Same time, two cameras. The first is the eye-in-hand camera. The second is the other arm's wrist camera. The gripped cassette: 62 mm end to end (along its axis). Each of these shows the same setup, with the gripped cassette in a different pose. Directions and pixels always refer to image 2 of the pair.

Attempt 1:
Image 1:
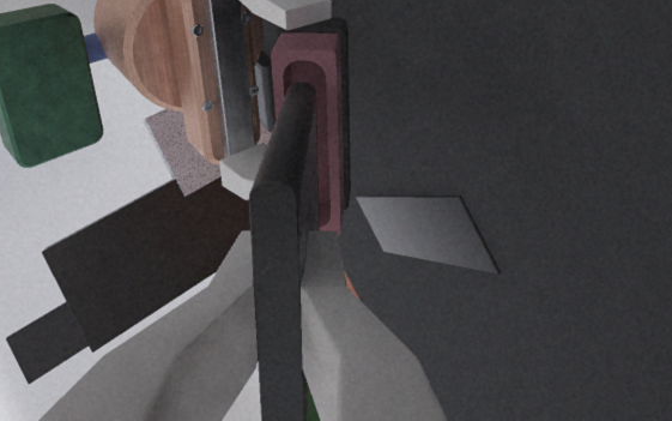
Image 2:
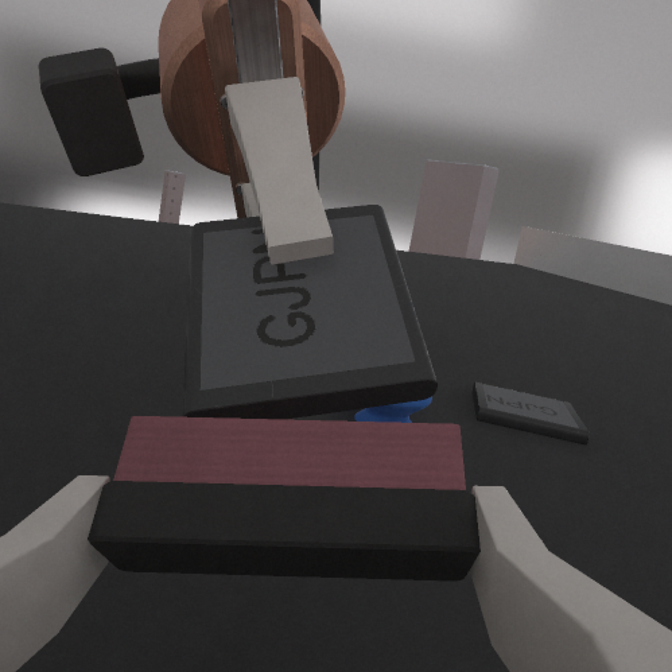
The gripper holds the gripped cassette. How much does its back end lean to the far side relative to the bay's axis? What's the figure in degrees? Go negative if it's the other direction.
6
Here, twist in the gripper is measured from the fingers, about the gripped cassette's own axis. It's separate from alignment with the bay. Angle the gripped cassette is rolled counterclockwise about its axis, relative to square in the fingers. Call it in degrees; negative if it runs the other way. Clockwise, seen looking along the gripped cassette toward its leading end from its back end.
0
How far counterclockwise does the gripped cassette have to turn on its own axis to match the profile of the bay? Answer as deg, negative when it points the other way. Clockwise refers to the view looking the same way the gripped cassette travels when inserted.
0
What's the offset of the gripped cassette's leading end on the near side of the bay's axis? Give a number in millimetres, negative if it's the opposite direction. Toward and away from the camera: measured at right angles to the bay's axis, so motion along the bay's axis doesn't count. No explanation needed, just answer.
0.4

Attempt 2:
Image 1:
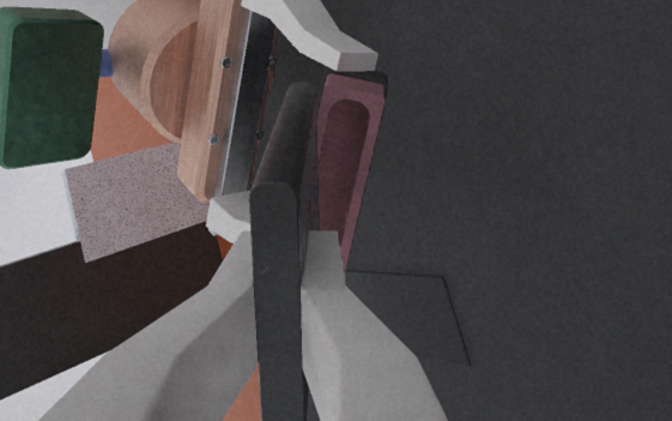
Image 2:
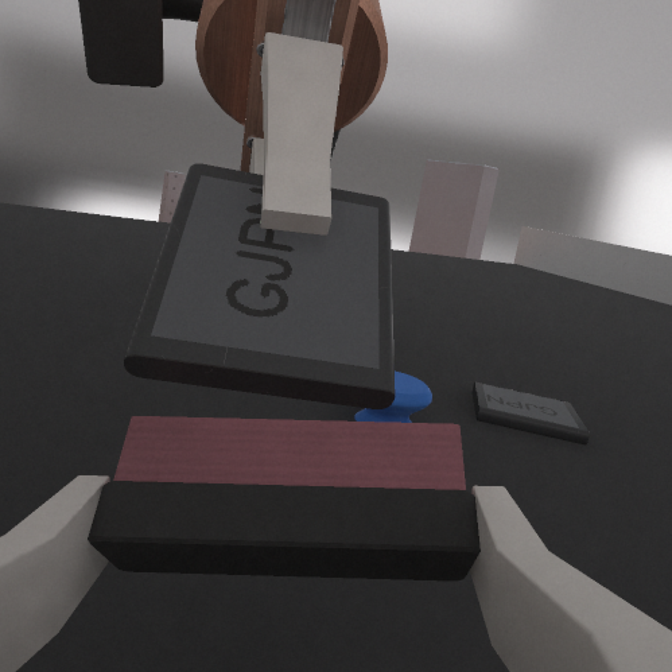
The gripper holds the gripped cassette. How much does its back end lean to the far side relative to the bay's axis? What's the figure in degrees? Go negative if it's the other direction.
3
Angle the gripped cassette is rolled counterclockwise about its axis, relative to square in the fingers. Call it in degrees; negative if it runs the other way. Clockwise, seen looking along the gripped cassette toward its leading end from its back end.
0
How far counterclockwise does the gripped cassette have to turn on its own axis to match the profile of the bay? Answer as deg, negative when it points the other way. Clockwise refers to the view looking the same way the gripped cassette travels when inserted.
-12
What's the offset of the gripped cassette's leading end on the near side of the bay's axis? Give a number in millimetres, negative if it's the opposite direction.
8.5

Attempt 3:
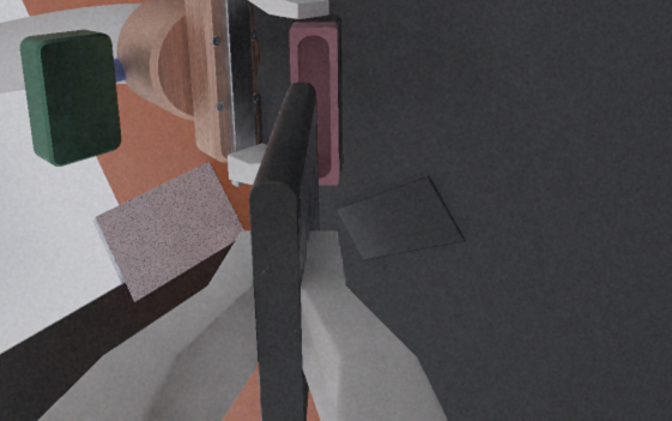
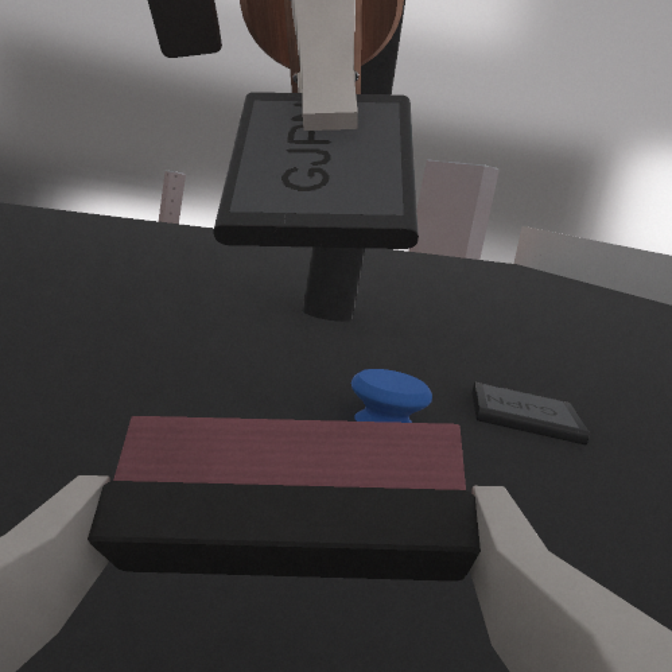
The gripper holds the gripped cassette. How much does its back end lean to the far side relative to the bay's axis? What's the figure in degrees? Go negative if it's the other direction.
0
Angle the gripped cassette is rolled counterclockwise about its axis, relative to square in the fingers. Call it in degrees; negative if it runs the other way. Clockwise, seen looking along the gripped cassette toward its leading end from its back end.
0
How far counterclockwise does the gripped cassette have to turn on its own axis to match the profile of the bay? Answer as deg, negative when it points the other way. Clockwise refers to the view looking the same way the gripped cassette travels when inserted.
0
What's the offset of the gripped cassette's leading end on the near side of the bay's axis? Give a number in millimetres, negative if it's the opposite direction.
0.0
